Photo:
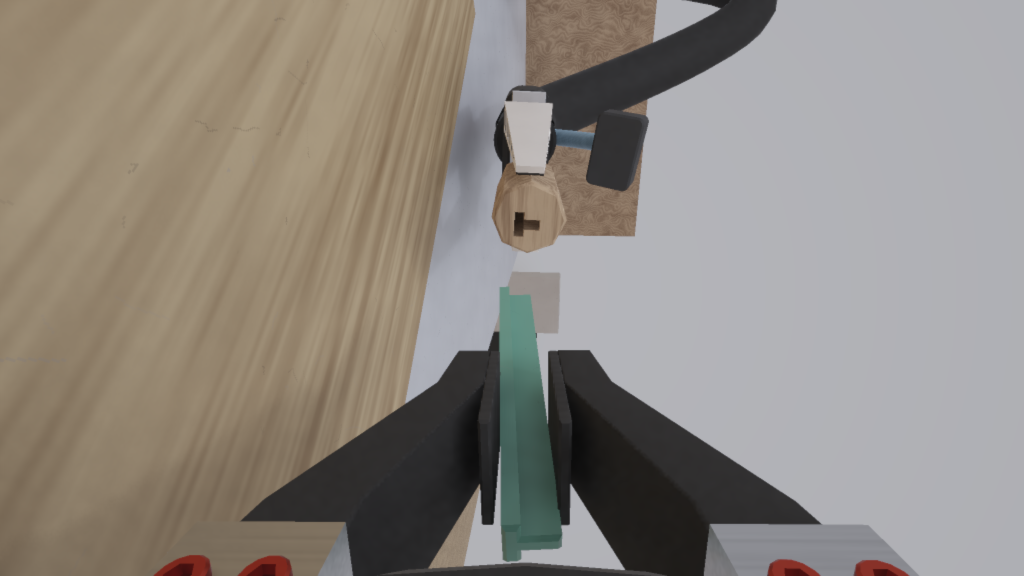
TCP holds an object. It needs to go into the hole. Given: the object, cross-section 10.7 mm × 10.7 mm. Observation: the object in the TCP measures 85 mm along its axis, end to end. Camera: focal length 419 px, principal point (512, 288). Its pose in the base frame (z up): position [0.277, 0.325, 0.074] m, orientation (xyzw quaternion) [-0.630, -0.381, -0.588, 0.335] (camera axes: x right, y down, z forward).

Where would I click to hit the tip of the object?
(515, 298)
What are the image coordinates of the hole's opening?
(526, 225)
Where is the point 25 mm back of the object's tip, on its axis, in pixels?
(518, 341)
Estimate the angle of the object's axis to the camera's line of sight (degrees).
31
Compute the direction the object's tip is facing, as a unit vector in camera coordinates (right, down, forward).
[-0.03, -0.49, 0.87]
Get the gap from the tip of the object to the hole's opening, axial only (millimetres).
57
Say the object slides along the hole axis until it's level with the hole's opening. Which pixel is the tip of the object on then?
(516, 237)
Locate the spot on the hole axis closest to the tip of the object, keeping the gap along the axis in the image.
(528, 283)
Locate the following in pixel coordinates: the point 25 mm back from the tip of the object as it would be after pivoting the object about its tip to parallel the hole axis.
(513, 340)
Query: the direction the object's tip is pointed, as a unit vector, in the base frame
[-0.01, 0.99, -0.11]
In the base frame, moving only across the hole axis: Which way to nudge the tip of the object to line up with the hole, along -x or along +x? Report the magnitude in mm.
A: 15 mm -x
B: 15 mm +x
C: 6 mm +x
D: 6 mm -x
D
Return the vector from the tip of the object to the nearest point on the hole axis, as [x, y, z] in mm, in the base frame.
[-6.0, 0.3, 4.7]
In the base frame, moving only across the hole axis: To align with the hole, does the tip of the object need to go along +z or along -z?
+z
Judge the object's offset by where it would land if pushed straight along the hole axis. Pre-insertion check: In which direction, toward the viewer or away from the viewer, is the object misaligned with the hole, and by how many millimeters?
Away from the viewer, 6 mm
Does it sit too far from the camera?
Yes.
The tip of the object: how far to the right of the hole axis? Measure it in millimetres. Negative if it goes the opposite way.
-5
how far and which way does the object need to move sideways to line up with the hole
5 mm right
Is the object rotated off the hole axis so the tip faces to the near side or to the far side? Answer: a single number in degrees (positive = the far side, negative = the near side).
0
